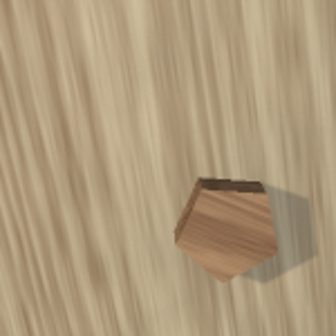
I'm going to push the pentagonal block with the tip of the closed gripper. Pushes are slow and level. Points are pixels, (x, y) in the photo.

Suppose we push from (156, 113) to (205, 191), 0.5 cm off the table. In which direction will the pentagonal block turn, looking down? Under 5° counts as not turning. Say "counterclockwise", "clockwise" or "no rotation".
no rotation
